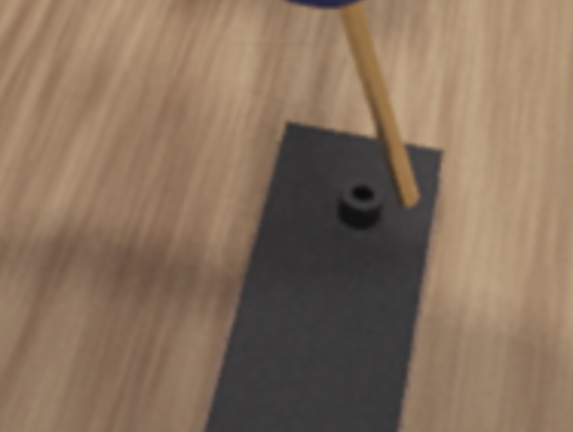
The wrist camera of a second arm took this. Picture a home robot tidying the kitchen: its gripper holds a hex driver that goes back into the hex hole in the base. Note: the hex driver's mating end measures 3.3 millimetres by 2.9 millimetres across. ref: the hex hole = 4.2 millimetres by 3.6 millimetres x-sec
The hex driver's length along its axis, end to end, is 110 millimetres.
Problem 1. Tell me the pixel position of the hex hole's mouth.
(362, 193)
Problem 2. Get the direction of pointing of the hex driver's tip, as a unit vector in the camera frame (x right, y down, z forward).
[0.39, 0.68, 0.62]
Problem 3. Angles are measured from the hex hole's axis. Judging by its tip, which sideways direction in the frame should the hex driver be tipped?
Left
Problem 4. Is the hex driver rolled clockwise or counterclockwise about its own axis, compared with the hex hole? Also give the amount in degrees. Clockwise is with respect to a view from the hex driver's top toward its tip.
Can't tell exactly from this view: probably between 34.0 degrees clockwise and 15.0 degrees counterclockwise. I'd look again from closer, or from another side.
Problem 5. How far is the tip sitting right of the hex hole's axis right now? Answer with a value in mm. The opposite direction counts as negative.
7.0
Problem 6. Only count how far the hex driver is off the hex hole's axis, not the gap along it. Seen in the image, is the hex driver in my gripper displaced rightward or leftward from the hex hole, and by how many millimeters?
Rightward, 7.0 mm
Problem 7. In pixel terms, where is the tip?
(408, 200)
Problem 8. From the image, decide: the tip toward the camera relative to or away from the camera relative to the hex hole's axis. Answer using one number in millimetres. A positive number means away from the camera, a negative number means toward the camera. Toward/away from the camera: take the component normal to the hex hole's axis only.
-8.5
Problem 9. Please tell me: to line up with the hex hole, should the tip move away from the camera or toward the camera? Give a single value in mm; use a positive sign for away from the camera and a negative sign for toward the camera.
8.5
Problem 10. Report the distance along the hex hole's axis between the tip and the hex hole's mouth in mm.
9.3 mm
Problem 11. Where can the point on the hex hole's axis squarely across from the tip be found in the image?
(371, 153)
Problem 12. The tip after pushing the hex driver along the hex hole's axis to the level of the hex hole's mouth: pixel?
(397, 240)
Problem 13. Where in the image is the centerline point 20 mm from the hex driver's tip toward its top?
(378, 102)
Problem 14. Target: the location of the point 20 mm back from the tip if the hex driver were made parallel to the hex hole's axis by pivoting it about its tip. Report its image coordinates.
(433, 105)
